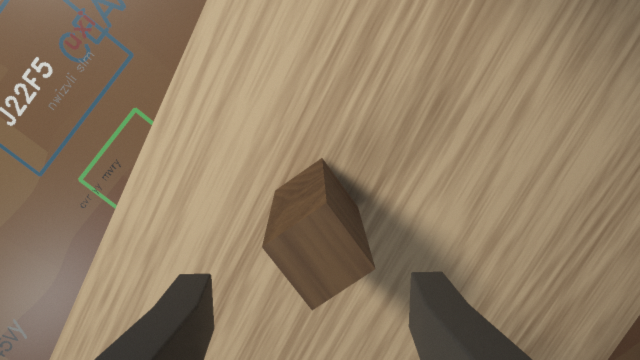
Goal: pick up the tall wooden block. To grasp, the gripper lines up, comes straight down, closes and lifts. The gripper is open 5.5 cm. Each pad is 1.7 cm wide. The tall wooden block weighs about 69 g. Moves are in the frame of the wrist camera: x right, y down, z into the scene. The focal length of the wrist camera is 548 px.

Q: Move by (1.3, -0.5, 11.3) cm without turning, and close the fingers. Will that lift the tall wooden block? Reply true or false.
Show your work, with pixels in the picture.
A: Open fingertips: (285, 240) and (399, 239)
Their height above the table: 6.2 cm
Way in: a finger hits the tall wooden block at (283, 274).
Answer: false

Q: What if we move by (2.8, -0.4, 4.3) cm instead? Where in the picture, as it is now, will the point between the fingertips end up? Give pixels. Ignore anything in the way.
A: (391, 264)

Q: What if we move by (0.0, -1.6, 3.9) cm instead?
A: (313, 231)

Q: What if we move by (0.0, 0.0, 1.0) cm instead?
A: (312, 293)

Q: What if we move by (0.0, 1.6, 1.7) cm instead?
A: (312, 340)

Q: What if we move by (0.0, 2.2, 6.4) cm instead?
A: (314, 320)

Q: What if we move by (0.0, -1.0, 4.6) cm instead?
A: (313, 245)

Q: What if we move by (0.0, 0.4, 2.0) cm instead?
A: (313, 300)

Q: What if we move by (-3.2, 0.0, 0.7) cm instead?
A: (203, 295)
